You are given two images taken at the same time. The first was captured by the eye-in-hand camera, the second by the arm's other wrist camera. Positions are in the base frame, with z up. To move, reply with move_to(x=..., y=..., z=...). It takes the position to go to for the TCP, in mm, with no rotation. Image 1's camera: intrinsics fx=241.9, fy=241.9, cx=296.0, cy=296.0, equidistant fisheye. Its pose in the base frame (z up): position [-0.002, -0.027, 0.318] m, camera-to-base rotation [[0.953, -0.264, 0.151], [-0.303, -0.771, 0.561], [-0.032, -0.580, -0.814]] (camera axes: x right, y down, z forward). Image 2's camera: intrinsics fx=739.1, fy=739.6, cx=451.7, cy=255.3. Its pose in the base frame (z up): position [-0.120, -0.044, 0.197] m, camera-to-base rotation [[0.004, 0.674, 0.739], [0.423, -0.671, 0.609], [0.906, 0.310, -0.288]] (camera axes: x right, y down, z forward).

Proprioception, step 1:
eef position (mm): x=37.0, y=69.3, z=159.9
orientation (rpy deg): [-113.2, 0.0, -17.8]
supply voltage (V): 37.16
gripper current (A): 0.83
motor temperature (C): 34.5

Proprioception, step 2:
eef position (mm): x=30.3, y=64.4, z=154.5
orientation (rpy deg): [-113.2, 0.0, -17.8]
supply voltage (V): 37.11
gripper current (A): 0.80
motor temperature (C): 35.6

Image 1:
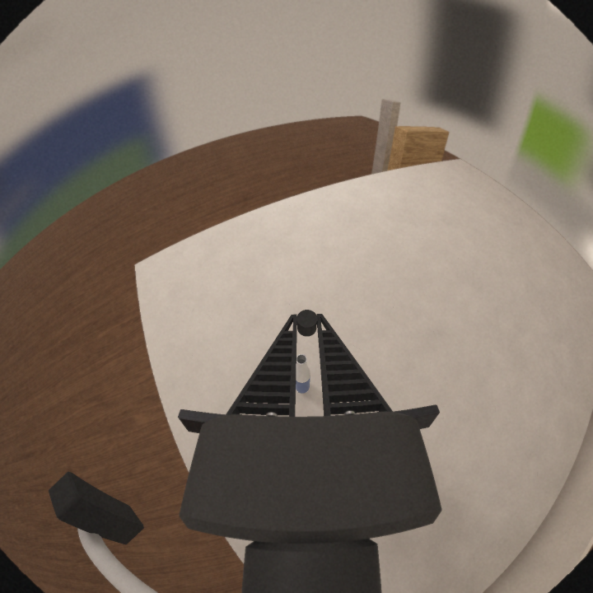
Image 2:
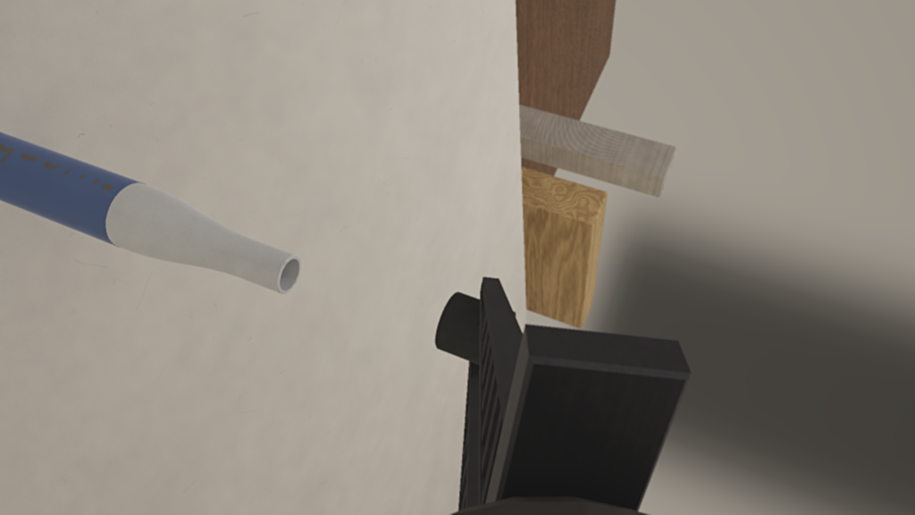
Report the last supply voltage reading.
37.11 V
